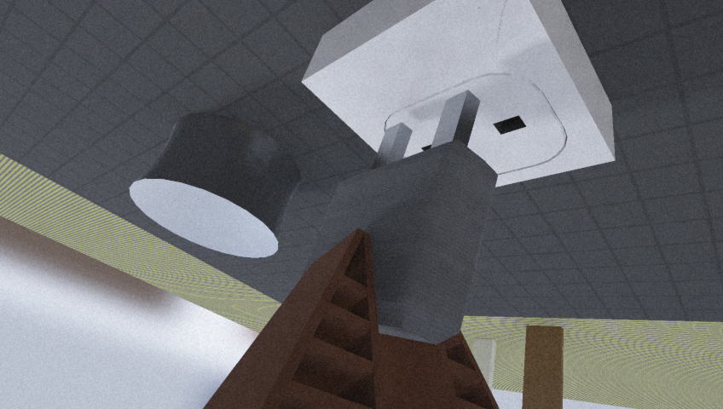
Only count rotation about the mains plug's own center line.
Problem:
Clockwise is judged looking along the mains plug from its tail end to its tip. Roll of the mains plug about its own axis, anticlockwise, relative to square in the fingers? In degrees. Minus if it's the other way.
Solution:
0
